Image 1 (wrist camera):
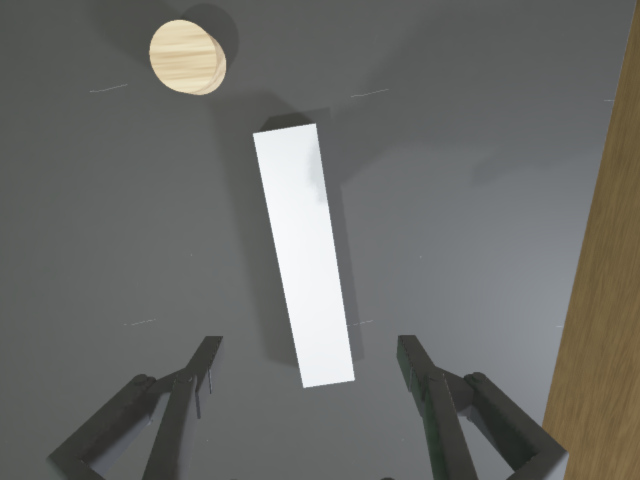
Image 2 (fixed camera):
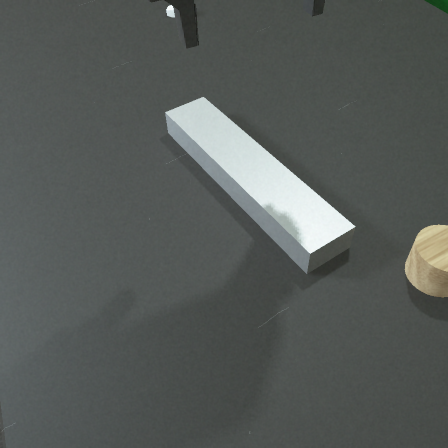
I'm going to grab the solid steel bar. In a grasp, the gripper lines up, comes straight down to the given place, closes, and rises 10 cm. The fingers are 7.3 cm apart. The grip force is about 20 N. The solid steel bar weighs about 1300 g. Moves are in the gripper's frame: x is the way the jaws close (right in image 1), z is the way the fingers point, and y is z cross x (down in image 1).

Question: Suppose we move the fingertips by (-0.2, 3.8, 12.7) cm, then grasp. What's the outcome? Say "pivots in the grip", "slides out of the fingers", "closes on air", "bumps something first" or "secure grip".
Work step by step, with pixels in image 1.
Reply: Open fingertips: (260, 297) and (357, 297)
Their height above the table: 0.6 cm
Way in: clear.
The fingers overlap it by 1.6 cm from their tips.
Width at the pads: 4.1 cm
Once gripped, the pads press on it about 5° from head-on.
Weight: about 1300 g
Center of mass: (309, 263), 2.9 cm horizontally from the middle of where it's gripped
That's more twist than the pads can resist.
Answer: pivots in the grip
